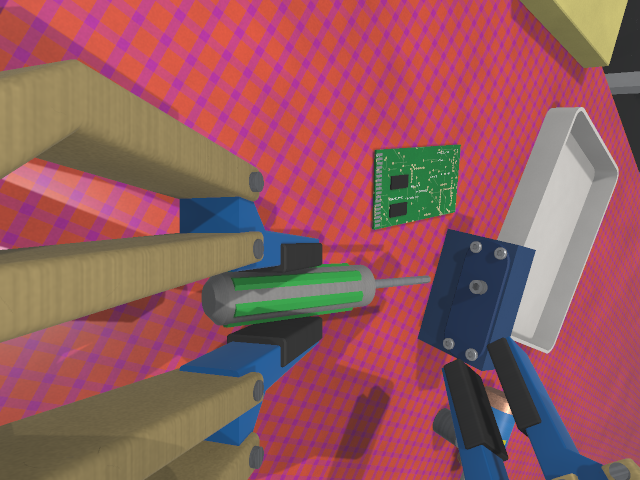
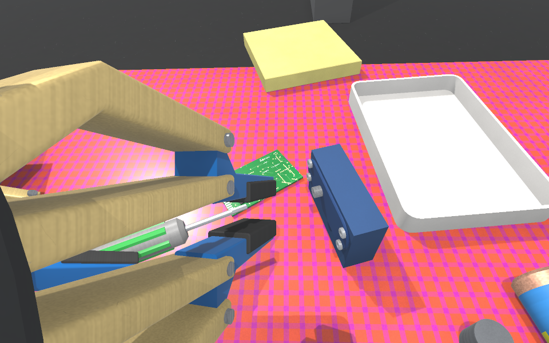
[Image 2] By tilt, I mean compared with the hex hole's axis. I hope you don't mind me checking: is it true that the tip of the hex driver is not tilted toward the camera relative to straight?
Yes
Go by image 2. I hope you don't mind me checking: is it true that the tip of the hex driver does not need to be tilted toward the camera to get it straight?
No
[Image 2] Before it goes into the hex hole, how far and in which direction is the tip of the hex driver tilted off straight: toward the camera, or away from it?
4° away from the camera
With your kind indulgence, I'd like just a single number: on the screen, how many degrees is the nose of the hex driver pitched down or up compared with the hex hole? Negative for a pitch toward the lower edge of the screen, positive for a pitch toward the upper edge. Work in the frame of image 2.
+7°
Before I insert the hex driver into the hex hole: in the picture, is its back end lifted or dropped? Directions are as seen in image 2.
Dropped
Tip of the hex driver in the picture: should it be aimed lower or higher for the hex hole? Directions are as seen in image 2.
lower
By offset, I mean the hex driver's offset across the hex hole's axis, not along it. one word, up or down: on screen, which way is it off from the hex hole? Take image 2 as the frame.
up
